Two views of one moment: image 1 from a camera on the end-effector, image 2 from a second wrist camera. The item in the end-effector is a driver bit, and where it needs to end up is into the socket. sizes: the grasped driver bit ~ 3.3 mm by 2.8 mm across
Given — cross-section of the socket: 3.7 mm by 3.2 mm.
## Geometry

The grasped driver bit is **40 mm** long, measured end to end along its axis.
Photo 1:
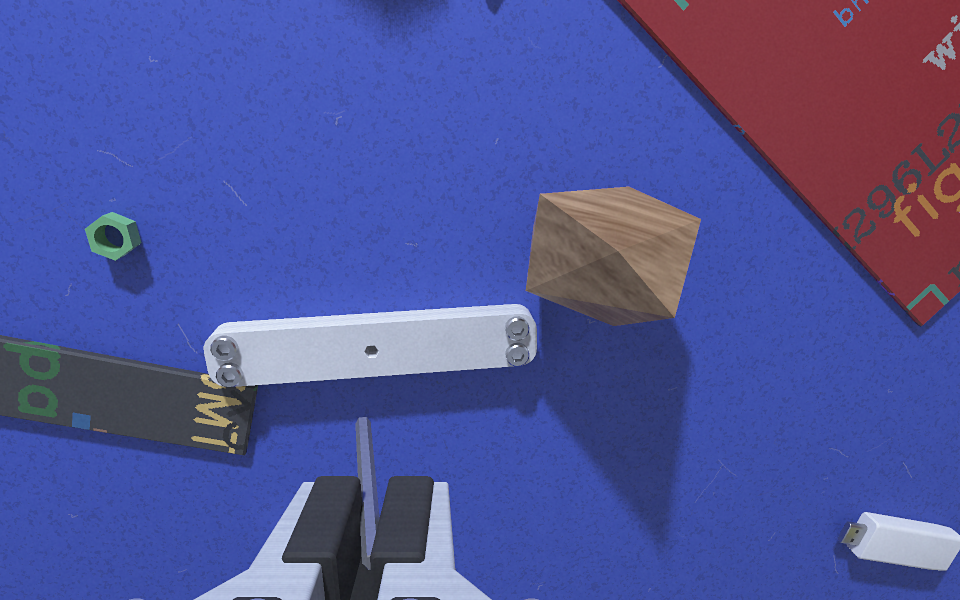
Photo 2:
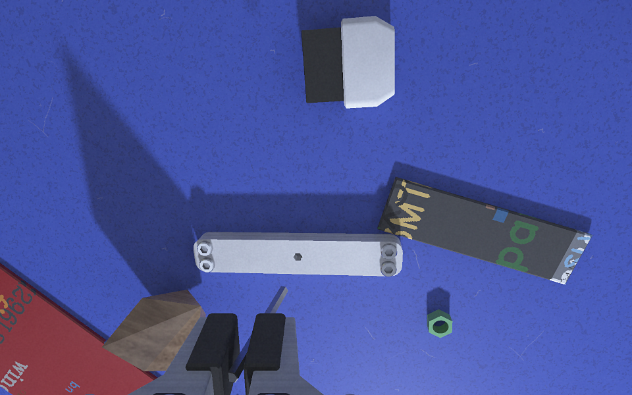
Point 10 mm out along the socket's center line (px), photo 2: (294, 268)
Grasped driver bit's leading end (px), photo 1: (363, 422)
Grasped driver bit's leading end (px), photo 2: (283, 289)
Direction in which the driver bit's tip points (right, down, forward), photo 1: [-0.22, -0.34, 0.91]
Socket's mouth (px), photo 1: (371, 351)
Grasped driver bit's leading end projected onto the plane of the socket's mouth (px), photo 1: (373, 362)
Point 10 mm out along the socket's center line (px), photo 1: (368, 368)
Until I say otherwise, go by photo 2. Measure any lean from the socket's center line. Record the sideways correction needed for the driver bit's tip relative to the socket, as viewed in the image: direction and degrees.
Left, 7°
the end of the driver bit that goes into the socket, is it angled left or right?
right
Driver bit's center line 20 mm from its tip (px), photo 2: (262, 325)
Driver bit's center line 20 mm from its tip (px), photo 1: (367, 479)
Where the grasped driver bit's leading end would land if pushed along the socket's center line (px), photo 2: (297, 250)
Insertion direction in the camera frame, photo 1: [-0.10, -0.33, 0.94]
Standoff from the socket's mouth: 30 mm
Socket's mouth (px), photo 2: (297, 256)
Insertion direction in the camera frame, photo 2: [0.10, -0.30, 0.95]
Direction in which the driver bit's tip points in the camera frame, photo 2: [0.22, -0.28, 0.93]
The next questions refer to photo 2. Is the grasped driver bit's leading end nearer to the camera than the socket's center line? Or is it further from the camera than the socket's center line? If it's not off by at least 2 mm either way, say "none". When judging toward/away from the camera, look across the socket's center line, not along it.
Nearer
